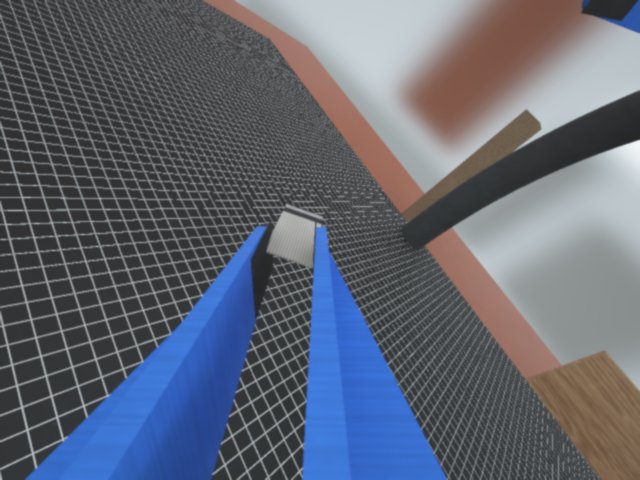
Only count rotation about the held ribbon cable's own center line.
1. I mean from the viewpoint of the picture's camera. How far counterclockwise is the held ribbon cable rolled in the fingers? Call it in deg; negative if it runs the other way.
-19
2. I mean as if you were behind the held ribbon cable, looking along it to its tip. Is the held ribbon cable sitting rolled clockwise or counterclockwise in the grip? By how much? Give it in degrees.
clockwise, 19°
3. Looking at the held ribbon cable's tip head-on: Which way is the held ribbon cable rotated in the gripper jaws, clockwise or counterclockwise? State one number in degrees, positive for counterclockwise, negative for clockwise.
+19
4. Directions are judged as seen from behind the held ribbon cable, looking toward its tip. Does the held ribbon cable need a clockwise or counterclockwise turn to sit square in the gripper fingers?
counterclockwise
